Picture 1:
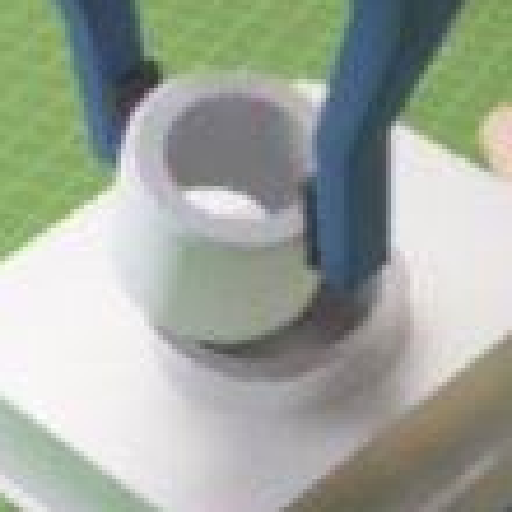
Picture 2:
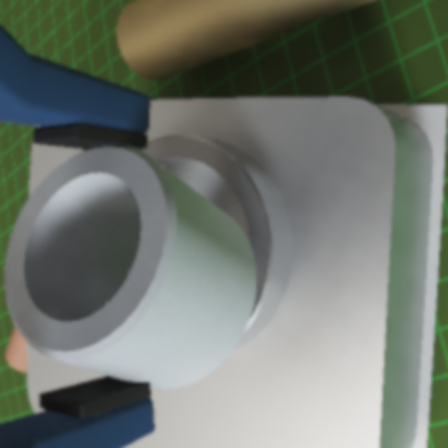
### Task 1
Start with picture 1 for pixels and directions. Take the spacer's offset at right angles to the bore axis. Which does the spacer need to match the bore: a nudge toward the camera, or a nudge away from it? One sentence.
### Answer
It needs a nudge toward the camera.

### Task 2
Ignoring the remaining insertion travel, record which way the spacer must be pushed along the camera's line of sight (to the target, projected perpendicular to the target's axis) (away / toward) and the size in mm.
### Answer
Toward, 2 mm

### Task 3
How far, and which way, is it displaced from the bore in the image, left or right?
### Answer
8 mm left

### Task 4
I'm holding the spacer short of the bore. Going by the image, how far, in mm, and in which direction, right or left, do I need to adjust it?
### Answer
8 mm, right

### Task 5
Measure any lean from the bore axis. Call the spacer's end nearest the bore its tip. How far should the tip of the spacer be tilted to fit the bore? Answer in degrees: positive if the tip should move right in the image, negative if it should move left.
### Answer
+13°

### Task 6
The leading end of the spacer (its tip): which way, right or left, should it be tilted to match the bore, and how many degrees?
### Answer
Right, 13°

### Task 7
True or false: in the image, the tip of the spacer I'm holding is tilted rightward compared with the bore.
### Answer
False

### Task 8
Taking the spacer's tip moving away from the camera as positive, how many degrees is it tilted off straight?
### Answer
16°

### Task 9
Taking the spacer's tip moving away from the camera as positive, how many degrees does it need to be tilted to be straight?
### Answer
-16°
